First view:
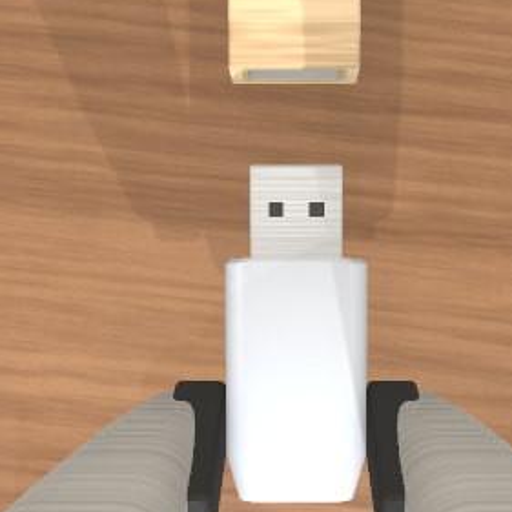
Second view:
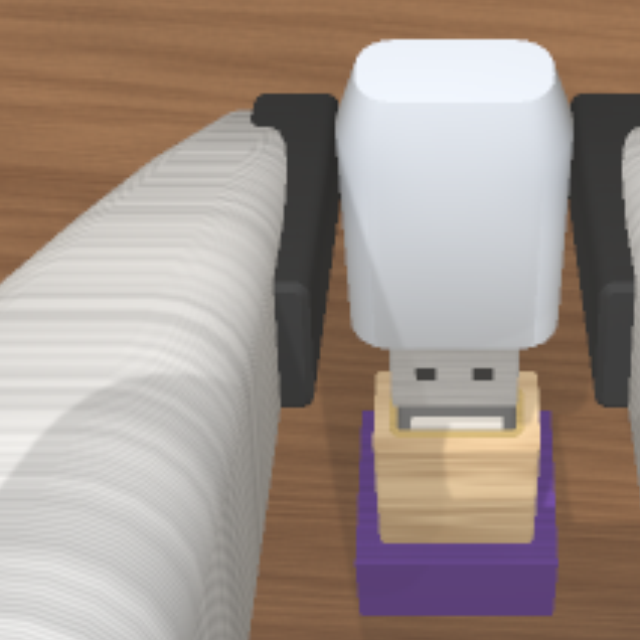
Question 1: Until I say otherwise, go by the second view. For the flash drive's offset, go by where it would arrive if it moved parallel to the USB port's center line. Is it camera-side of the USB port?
Yes.
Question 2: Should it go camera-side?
No.
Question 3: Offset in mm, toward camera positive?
5.8 mm
